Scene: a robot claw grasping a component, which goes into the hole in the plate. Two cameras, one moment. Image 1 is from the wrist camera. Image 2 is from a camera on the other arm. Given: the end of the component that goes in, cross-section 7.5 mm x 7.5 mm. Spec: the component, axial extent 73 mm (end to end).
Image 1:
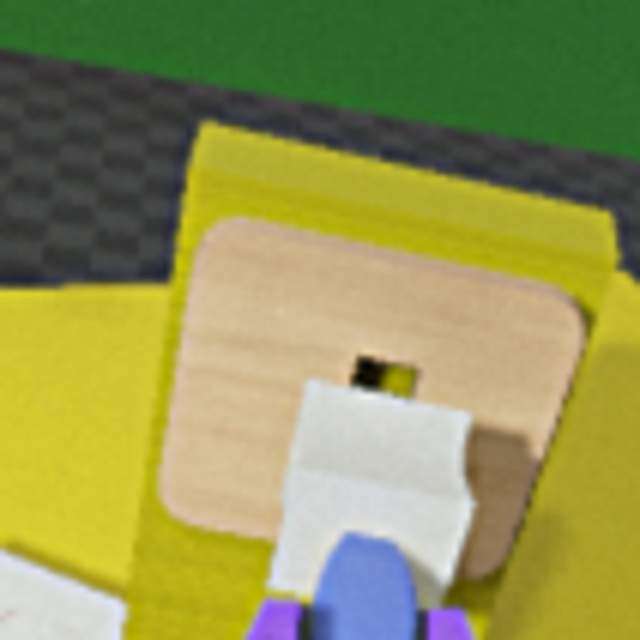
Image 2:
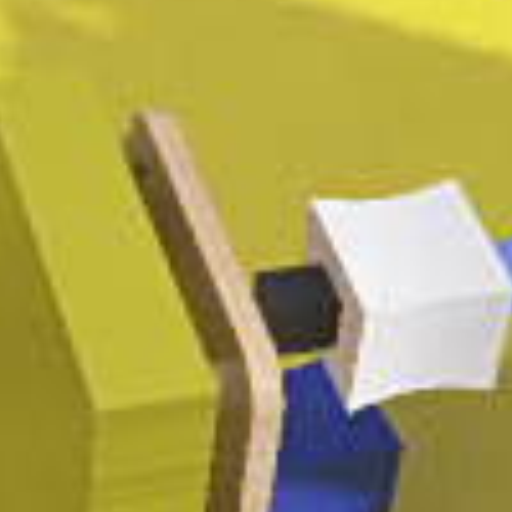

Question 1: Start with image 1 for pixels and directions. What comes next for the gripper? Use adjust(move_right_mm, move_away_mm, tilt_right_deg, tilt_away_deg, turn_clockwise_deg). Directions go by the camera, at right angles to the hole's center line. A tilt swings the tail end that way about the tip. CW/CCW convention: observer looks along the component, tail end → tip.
adjust(0.4, 0.1, 0, 0, 0)
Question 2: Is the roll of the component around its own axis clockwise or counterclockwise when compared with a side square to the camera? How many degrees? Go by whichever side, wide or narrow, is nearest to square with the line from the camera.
Unclear from this view: probably between 15° clockwise and 14° counterclockwise. A closer look or another angle would help.
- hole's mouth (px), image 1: [381, 389]
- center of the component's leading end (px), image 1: [376, 417]
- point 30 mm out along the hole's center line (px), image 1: [373, 524]
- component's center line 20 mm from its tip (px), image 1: [370, 509]
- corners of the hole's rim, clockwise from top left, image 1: [356, 354], [421, 367], [405, 423], [342, 410]
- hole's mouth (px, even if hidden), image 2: [203, 321]
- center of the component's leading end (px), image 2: [260, 315]
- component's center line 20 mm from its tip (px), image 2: [417, 291]
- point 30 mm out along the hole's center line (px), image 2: [438, 285]
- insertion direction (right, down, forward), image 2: [-0.98, 0.14, -0.13]
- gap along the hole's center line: 7.1 mm
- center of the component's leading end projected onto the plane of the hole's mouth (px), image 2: [204, 323]
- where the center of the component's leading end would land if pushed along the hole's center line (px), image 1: [378, 388]
